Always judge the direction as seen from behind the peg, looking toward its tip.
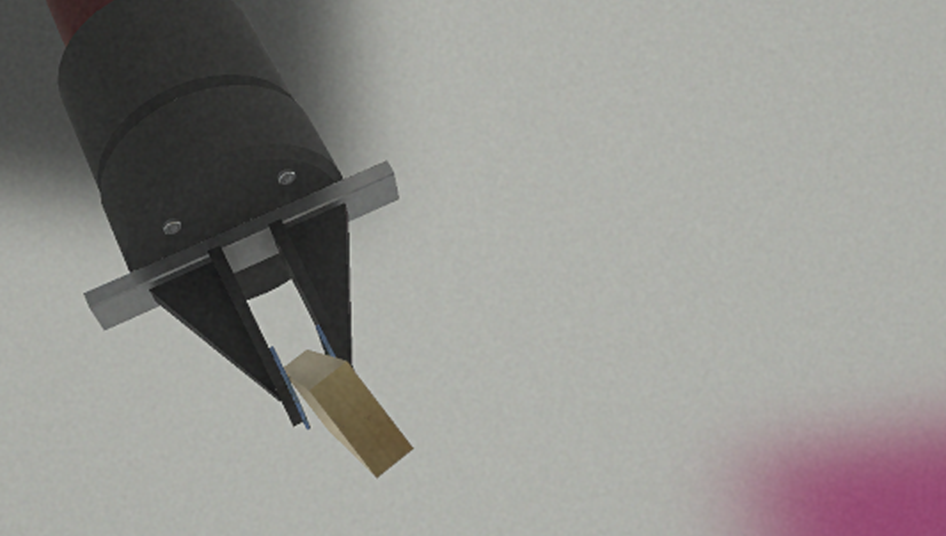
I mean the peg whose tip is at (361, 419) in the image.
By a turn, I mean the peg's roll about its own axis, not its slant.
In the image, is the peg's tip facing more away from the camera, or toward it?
Toward
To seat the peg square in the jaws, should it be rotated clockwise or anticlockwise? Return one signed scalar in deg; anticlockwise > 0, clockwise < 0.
13
